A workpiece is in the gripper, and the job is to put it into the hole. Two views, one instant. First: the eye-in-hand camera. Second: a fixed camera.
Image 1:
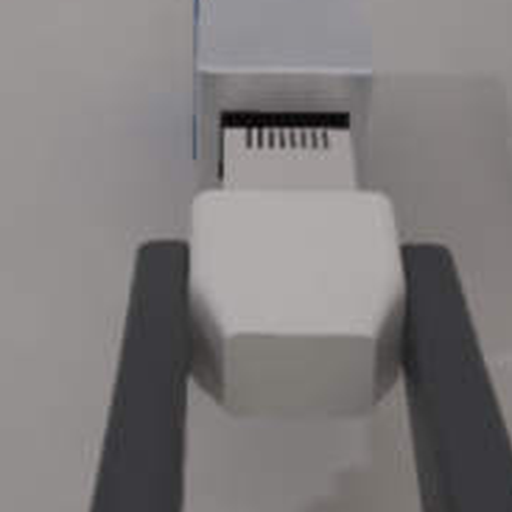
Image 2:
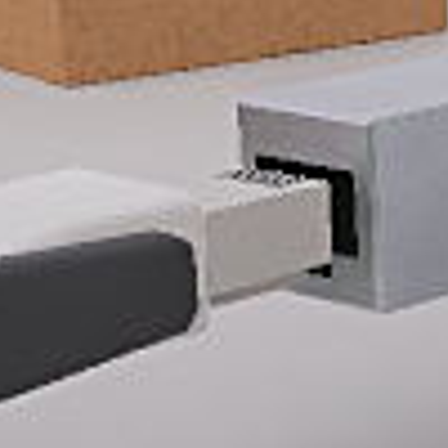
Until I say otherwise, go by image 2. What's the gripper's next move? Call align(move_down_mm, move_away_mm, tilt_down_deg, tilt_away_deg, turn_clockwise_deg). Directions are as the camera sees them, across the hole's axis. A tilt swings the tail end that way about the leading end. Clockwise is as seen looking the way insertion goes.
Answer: align(-0.1, 0.1, 0, 0, 0)
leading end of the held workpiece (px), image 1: [285, 158]
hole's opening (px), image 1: [283, 145]
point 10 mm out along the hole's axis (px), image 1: [287, 200]
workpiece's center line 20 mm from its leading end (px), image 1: [292, 278]
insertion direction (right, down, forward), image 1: [0.01, -0.36, 0.93]
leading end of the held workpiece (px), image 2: [285, 212]
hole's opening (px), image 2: [305, 205]
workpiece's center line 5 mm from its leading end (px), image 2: [238, 223]
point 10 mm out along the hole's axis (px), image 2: [212, 229]
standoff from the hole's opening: 2.4 mm
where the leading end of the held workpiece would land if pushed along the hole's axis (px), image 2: [306, 206]
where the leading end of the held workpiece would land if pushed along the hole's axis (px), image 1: [285, 146]
